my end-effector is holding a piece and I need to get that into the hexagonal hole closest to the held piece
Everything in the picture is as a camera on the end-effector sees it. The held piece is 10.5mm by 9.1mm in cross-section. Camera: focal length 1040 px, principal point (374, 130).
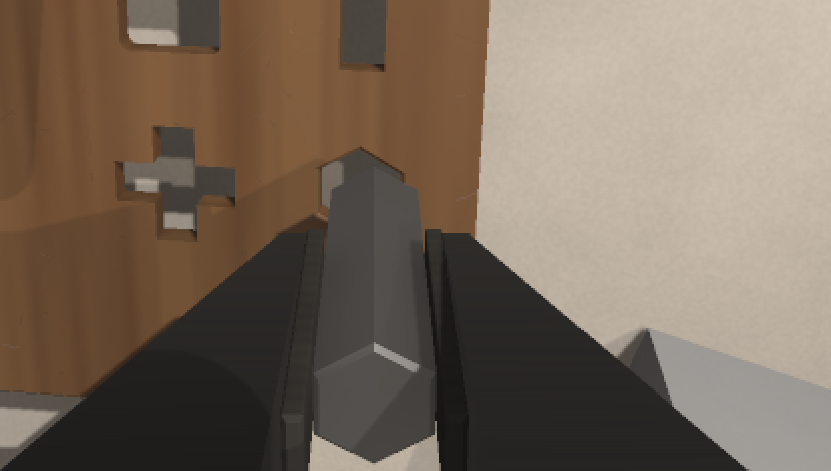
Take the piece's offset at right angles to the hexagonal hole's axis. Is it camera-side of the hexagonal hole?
Yes.

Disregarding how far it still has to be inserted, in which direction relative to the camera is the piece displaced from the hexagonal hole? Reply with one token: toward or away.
toward

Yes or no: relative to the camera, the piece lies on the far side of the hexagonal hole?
No

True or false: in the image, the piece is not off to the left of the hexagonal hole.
True

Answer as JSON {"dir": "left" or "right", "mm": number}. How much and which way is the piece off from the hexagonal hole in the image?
{"dir": "right", "mm": 2.1}

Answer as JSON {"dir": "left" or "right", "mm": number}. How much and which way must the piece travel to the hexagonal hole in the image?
{"dir": "left", "mm": 2.1}

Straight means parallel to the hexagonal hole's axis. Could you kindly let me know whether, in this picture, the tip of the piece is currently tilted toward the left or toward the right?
The tip is tilted toward the left.

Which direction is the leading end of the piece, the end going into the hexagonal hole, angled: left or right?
left

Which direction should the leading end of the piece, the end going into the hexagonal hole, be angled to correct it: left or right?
right
